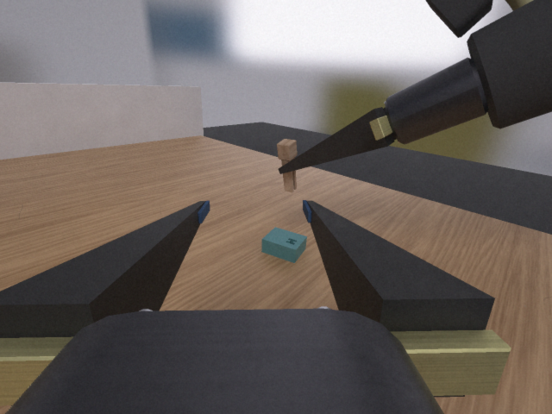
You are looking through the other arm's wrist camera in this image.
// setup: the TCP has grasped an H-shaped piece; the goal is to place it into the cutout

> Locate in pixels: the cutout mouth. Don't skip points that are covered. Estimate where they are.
(291, 241)

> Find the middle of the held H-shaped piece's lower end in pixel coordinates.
(290, 189)

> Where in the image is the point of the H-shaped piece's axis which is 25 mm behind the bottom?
(288, 169)

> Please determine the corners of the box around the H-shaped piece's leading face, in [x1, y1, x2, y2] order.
[285, 186, 296, 192]

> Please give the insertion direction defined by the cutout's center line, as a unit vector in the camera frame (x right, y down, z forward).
[-0.05, 0.90, 0.44]

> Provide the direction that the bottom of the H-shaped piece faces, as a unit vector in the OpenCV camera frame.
[0.11, 0.81, 0.58]

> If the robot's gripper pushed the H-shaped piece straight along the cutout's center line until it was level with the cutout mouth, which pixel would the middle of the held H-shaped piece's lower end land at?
(286, 239)

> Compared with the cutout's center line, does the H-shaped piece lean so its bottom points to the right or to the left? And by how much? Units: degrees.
8° right

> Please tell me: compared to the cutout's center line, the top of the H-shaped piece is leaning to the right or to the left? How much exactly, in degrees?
8° left

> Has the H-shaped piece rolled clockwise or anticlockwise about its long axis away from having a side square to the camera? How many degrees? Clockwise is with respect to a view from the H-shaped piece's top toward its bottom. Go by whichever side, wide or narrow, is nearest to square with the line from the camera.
Can't tell exactly from this view: probably between 64° clockwise and 13° clockwise. A closer look or another angle would help.

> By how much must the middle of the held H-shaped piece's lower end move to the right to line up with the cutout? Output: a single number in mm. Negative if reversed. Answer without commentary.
6.4

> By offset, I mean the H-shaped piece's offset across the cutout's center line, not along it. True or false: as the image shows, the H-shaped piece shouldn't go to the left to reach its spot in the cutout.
True

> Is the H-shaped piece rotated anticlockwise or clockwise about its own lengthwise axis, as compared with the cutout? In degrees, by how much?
Unclear from this view: somewhere between 31° clockwise and 21° anticlockwise. A closer look or another angle would help.

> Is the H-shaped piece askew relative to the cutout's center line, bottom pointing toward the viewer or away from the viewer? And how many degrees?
11° away

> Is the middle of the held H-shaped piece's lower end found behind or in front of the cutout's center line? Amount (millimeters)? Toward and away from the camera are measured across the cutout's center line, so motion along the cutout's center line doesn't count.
Can't tell exactly from this view: probably between 1.0 mm in front and 10.0 mm behind. I'd look again from closer, or from another side.
